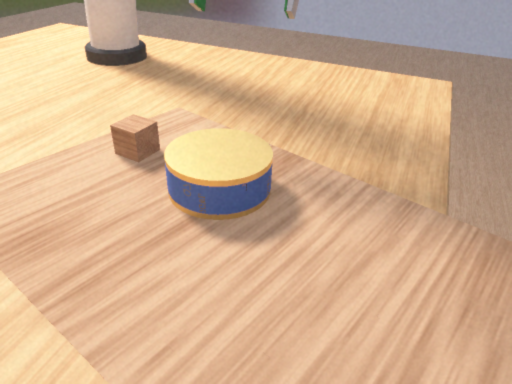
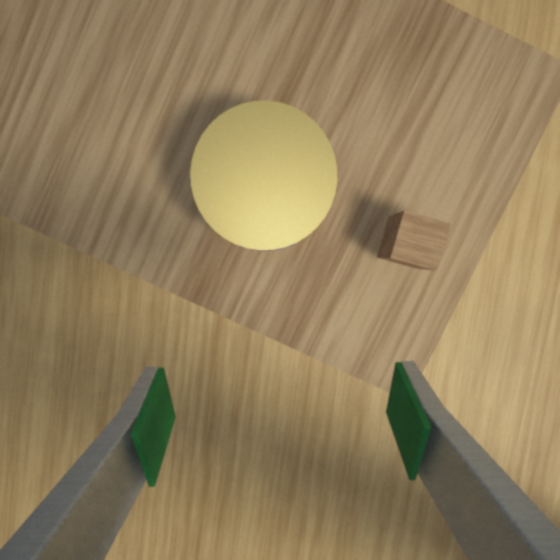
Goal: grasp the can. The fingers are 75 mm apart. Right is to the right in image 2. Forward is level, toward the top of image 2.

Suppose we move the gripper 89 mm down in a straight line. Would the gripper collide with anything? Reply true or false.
false
